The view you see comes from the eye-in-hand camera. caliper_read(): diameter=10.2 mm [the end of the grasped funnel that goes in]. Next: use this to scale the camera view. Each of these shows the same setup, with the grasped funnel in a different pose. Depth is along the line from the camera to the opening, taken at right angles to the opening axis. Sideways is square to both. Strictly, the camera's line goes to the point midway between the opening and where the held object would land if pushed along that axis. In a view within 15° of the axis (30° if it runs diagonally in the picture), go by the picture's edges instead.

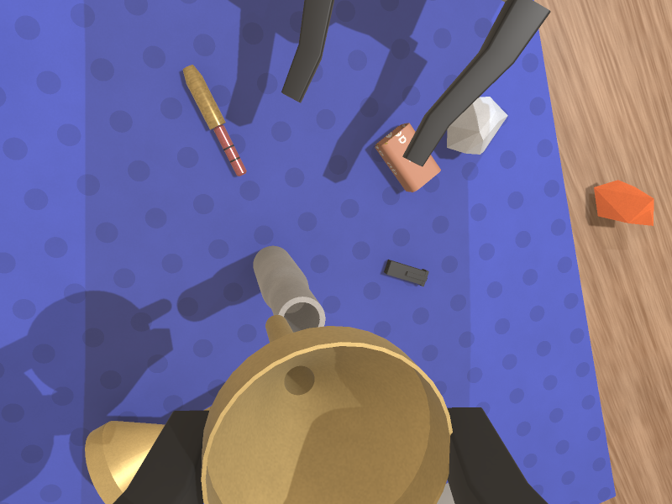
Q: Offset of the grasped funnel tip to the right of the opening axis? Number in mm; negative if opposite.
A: -10
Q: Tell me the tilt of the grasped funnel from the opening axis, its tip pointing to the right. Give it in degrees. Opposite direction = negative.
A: -1
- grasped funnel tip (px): (276, 325)
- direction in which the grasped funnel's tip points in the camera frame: [-0.24, -0.17, 0.95]

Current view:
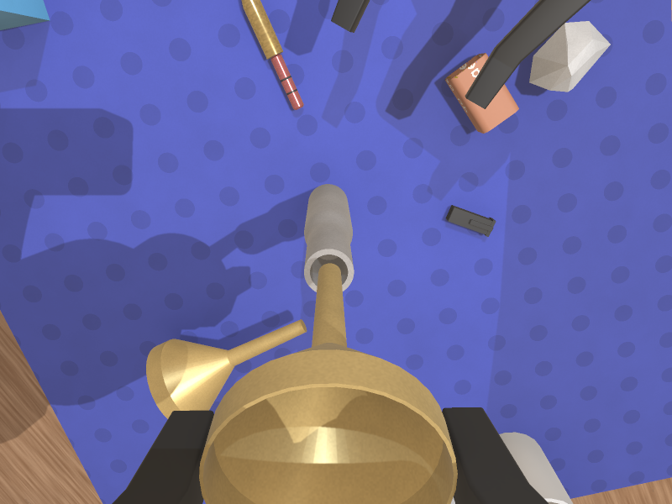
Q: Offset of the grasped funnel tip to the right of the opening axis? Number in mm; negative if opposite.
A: 0
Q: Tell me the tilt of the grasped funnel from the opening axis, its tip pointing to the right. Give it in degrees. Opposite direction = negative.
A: 1
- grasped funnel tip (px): (329, 273)
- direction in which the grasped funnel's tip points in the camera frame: [-0.01, -0.43, 0.90]

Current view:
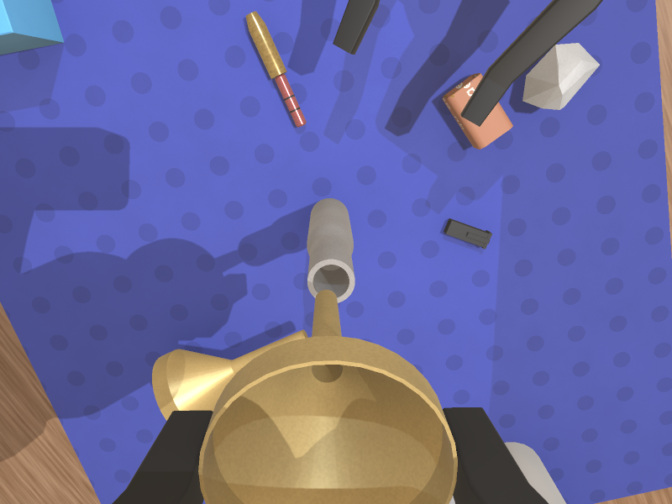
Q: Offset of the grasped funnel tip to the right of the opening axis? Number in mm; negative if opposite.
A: -2
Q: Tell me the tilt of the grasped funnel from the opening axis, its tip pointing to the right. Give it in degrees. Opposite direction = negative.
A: 0
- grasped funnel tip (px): (326, 299)
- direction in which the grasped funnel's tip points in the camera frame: [-0.03, -0.30, 0.95]

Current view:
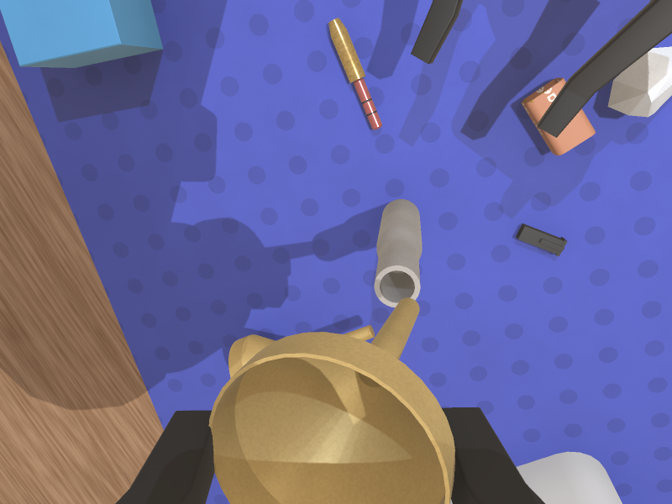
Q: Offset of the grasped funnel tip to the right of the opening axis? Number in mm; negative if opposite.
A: 5
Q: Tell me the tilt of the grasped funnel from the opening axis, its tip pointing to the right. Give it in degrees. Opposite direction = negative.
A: 11
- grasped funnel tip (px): (408, 308)
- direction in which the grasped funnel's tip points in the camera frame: [0.33, -0.26, 0.91]

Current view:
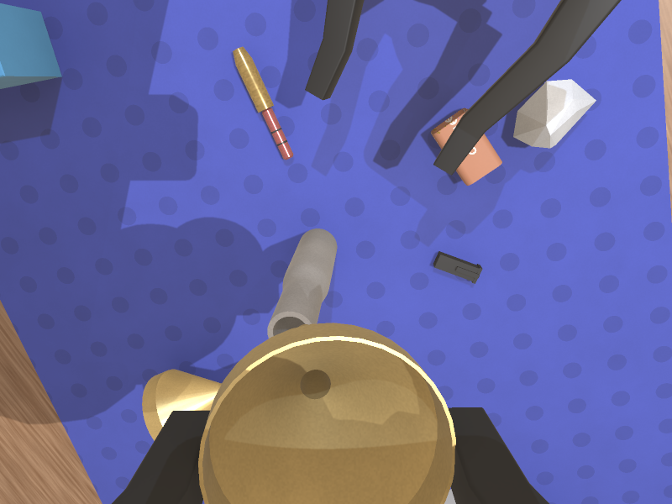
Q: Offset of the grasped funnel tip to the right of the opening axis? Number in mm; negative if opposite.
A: 6
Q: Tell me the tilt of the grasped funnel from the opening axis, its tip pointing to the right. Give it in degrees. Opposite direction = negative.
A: -7
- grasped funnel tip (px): (305, 334)
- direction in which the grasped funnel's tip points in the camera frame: [-0.12, -0.12, 0.99]

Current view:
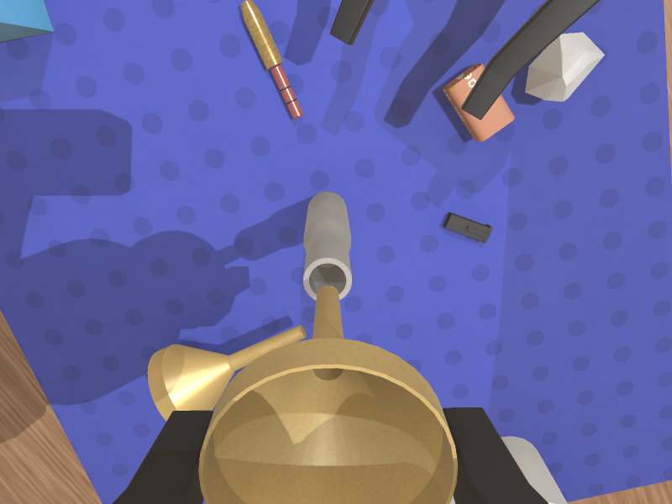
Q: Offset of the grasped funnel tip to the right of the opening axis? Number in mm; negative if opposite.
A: 0
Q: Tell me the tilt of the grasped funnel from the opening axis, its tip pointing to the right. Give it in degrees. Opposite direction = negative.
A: 0
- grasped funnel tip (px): (327, 295)
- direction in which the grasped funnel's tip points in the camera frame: [-0.02, -0.32, 0.95]

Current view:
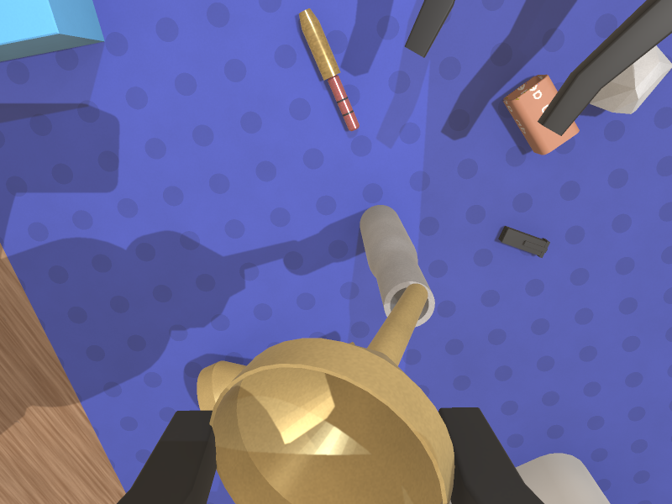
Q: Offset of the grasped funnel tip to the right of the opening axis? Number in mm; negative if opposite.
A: 4
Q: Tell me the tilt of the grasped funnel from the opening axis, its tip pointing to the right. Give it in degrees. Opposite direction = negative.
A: 21
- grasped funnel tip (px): (416, 293)
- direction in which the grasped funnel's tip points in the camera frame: [0.36, -0.34, 0.87]

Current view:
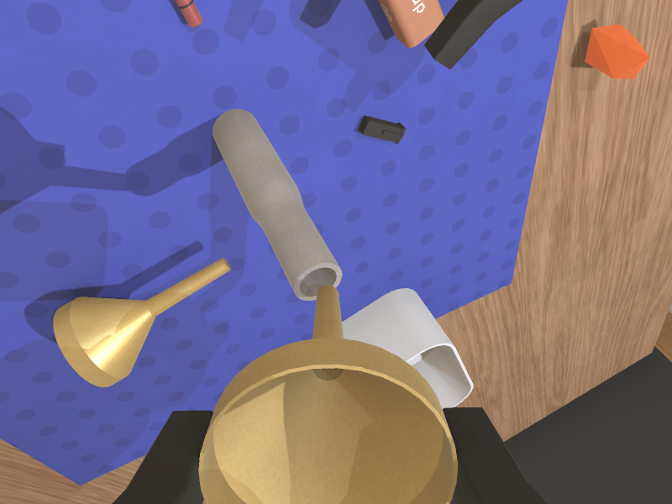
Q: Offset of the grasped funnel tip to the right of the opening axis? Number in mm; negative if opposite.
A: 1
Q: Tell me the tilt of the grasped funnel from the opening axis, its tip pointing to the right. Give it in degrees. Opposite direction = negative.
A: 11
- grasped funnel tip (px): (327, 295)
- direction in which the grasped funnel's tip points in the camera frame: [-0.02, -0.32, 0.95]
